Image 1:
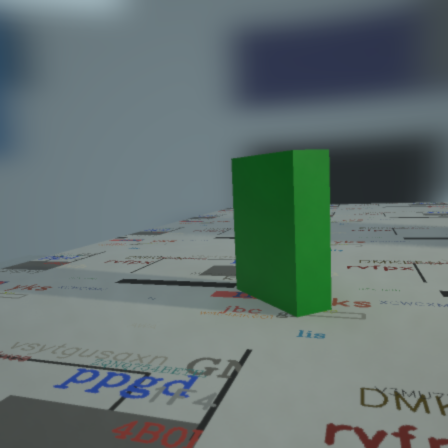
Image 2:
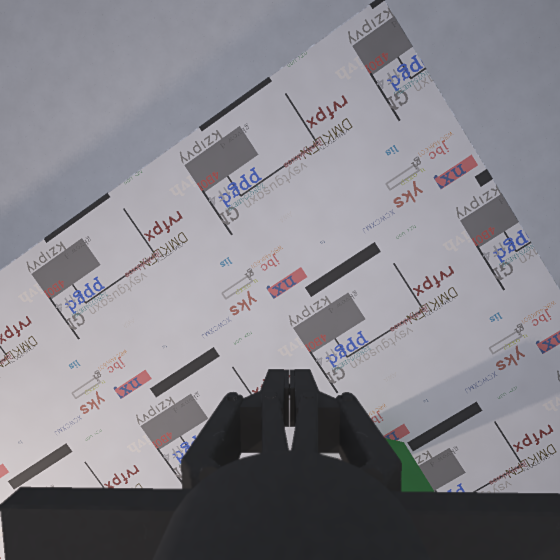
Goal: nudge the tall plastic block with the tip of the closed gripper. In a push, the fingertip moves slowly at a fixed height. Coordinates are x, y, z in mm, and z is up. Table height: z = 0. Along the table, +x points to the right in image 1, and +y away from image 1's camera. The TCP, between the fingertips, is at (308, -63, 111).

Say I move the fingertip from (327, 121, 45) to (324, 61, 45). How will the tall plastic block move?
It slides, and turns counterclockwise by about 40° (seen from above).
